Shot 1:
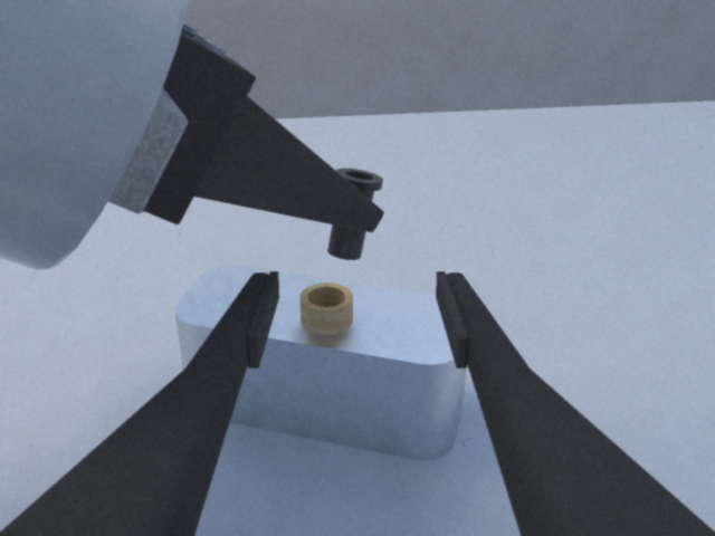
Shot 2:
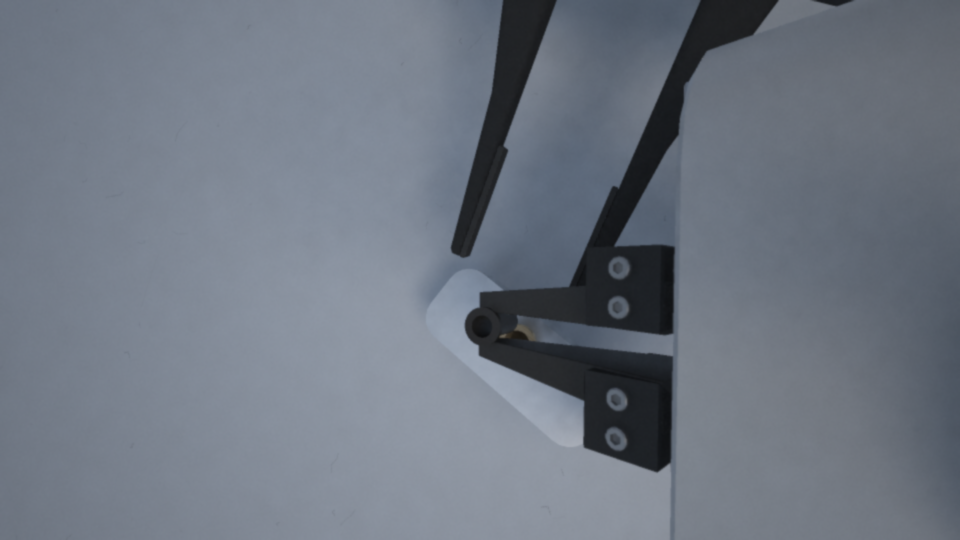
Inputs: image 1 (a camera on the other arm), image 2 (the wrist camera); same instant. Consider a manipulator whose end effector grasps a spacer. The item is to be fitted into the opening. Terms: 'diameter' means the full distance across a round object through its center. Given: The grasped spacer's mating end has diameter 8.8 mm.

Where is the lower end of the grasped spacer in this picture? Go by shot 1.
(344, 253)
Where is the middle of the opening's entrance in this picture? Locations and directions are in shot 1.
(326, 296)
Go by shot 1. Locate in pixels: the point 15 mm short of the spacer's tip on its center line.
(355, 197)
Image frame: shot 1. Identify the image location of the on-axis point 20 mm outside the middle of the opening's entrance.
(325, 231)
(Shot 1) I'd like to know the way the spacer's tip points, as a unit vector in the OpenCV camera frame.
[-0.19, 0.91, 0.38]
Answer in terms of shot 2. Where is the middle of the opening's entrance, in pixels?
(516, 343)
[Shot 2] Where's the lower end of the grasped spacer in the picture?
(506, 320)
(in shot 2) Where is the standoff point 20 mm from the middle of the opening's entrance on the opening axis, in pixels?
(509, 348)
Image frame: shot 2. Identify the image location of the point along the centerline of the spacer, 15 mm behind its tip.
(489, 324)
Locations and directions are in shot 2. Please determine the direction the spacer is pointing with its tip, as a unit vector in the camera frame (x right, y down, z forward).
[0.41, 0.00, 0.91]
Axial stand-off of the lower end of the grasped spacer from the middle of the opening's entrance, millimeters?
18 mm
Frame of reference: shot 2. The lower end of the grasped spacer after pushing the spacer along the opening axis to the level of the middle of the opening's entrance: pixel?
(512, 319)
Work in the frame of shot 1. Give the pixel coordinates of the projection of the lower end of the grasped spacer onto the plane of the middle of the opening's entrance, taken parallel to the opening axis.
(344, 313)
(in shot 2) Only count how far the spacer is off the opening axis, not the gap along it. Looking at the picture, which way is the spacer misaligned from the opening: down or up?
Up
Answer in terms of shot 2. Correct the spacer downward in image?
Yes
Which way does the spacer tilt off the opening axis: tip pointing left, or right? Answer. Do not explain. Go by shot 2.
right
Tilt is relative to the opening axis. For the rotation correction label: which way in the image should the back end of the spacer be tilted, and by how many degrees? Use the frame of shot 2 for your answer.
Right, 13°
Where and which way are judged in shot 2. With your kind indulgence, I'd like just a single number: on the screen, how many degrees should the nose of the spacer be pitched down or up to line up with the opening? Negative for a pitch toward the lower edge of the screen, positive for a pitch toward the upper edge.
-4°
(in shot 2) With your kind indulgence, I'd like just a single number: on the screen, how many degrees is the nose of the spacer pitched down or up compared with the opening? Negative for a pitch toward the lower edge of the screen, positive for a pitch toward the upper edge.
+4°
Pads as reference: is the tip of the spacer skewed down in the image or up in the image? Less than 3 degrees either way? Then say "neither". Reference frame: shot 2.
neither
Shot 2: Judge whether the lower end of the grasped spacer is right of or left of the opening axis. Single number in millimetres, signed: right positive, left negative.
-1
